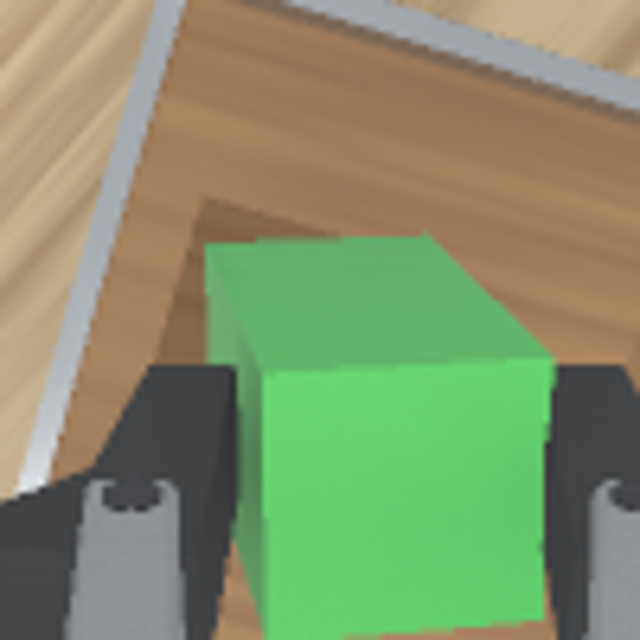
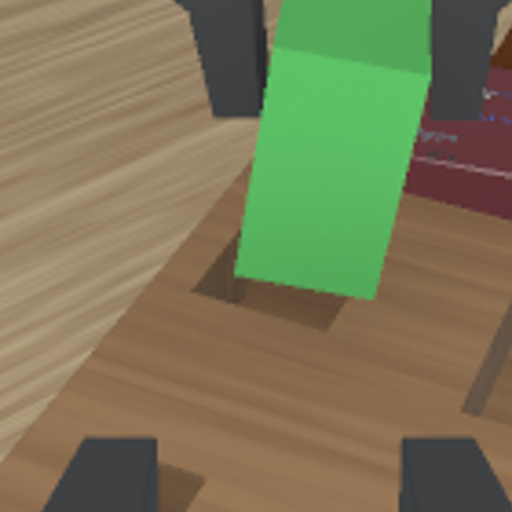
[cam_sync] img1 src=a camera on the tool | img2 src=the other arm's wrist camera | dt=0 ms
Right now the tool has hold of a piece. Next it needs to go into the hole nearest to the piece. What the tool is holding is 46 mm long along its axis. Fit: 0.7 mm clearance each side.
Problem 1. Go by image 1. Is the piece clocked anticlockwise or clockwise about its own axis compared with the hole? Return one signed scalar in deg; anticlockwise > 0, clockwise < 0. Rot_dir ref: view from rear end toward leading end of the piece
17.3

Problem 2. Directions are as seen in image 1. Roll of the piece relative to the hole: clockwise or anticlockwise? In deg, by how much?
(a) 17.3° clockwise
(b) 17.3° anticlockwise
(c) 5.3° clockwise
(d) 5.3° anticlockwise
b

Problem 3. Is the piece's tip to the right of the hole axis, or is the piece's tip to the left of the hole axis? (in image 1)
Right

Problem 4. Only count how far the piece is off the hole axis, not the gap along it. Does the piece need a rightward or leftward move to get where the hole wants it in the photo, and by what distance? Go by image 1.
Leftward, 3.9 mm

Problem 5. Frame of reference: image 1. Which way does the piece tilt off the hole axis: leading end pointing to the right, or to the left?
Left

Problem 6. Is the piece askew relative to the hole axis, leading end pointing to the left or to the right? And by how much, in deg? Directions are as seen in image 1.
Left, 6.4°

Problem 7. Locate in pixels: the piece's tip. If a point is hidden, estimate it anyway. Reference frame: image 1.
(318, 347)

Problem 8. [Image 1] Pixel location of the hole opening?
(281, 335)

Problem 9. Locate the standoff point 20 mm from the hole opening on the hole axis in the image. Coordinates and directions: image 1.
(287, 385)

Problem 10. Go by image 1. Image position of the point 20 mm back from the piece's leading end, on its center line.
(352, 406)

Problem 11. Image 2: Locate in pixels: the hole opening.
(286, 271)

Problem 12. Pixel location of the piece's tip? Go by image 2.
(309, 244)

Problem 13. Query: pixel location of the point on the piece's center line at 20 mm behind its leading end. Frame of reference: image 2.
(328, 153)

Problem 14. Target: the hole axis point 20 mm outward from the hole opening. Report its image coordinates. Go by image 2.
(291, 179)

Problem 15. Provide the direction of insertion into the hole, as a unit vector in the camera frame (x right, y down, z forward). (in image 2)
[-0.04, 0.81, 0.59]

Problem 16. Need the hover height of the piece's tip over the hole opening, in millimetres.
6.4 mm

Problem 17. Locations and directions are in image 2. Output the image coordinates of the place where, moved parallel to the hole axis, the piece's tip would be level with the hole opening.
(307, 272)

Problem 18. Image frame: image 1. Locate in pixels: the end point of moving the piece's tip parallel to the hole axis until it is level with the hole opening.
(315, 333)

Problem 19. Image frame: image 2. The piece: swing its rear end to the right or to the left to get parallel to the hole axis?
Left

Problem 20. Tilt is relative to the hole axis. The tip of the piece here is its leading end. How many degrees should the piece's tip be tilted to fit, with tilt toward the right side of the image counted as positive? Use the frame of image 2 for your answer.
6.3°
